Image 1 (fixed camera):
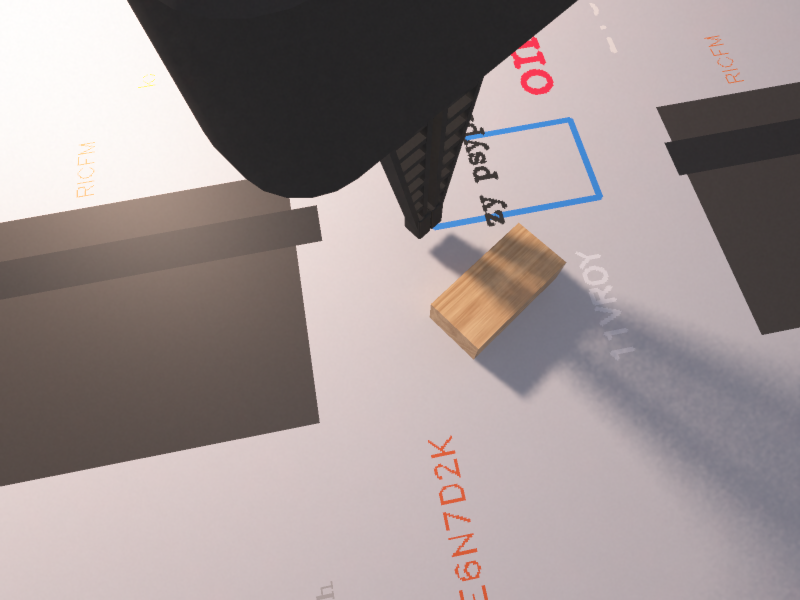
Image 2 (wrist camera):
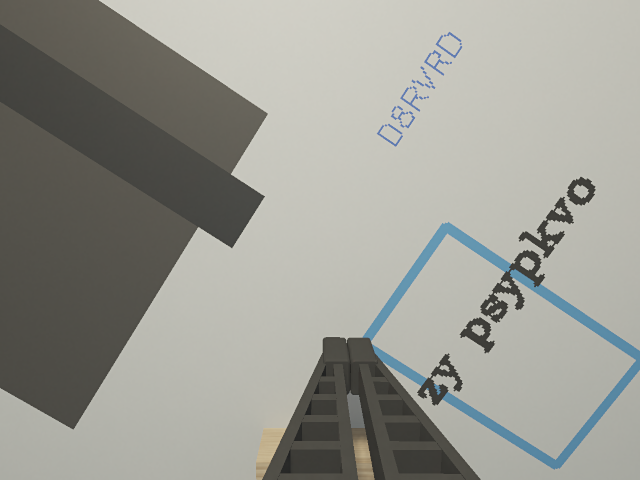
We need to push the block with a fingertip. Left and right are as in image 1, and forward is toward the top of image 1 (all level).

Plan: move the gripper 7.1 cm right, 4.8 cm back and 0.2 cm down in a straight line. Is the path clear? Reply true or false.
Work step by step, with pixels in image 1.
Path of the gripper's tip: (423, 223) to (572, 312)
Height above the table: 1.1 cm to 0.9 cm
After 3.1 cm, a finger hits the block at (481, 262).
Answer: false
